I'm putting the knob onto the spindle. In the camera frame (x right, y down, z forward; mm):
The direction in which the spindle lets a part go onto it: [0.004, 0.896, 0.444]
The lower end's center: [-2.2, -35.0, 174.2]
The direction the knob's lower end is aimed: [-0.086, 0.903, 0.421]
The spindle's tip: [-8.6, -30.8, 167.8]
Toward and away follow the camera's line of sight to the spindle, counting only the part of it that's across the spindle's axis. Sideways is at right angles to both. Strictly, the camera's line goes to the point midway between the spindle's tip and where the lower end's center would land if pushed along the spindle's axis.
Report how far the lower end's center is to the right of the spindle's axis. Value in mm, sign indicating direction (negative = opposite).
+6.6

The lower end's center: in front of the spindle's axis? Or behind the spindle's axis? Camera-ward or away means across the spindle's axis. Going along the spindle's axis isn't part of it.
behind

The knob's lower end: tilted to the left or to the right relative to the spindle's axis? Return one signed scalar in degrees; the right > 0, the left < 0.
-5

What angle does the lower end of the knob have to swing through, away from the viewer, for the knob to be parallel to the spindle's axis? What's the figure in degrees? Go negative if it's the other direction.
+1
